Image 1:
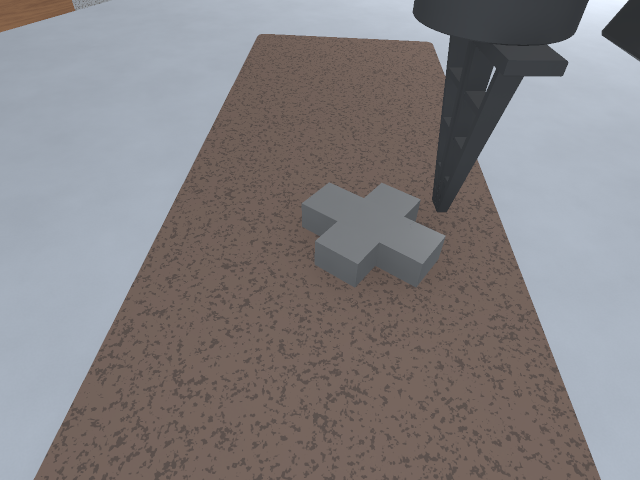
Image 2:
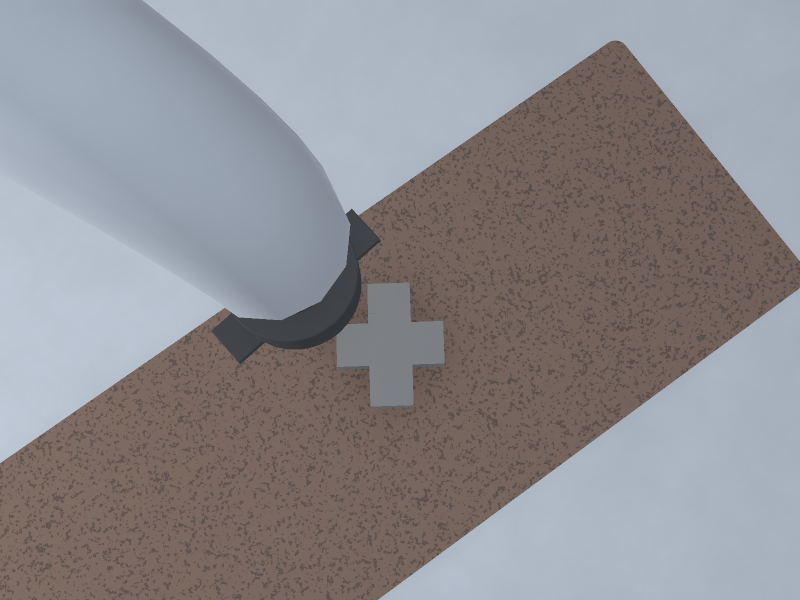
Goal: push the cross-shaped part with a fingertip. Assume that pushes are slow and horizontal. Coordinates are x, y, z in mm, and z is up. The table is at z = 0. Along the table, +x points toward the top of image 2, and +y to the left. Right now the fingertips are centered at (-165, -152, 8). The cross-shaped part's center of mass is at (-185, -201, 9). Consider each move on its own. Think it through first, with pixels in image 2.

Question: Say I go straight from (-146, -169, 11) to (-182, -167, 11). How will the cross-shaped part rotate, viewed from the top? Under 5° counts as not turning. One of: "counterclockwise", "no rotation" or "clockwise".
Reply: Center of mass: (390, 345)
Path: (341, 286) to (338, 340)
Looking along the push, its line passes 33 mm right of the center of mass.
Pushing on the right turns it counterclockwise.
Answer: counterclockwise

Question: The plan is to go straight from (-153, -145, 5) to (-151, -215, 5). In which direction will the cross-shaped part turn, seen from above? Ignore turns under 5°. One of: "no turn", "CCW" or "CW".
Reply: Center of mass: (390, 345)
Path: (306, 299) to (411, 295)
Looking along the push, its line passes 33 mm left of the center of mass.
Pushing on the left turns it clockwise.
Answer: CW

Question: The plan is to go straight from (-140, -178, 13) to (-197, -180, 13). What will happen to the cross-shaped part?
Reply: Center of mass: (390, 345)
Path: (355, 276) to (357, 364)
Looking along the push, its line passes 21 mm right of the center of mass.
Pushing on the right turns it counterclockwise.
Answer: It slides, and turns counterclockwise by about 30° (seen from above).
